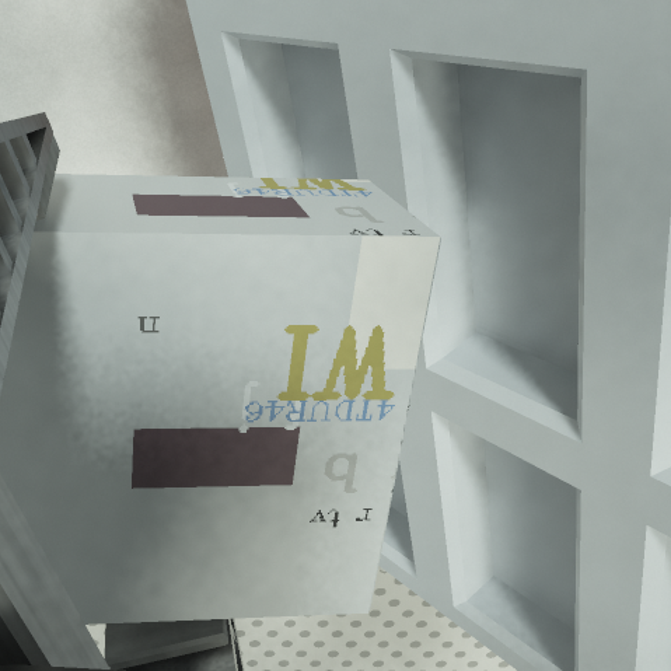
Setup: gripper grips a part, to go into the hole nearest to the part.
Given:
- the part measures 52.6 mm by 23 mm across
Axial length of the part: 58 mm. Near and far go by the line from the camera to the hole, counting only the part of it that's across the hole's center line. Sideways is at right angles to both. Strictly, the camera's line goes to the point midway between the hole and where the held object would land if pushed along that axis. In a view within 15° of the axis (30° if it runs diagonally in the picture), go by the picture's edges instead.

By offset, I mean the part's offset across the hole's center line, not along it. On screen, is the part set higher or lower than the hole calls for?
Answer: lower
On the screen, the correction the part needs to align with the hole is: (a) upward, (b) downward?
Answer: (a) upward
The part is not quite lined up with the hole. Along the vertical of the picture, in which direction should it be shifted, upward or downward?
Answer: Upward
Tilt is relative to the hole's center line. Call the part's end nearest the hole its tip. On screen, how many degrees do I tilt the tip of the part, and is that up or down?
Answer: 33.6°, up
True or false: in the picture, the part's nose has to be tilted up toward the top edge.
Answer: True
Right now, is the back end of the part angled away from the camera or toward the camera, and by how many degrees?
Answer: Away from the camera, 5.6 degrees
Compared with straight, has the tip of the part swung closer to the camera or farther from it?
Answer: closer
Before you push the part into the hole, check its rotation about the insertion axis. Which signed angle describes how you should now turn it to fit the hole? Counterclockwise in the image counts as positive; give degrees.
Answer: -2.8°
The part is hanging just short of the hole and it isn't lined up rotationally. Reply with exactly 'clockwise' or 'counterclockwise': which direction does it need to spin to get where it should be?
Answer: clockwise
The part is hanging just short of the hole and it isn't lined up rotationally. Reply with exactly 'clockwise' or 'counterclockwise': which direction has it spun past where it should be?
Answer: counterclockwise
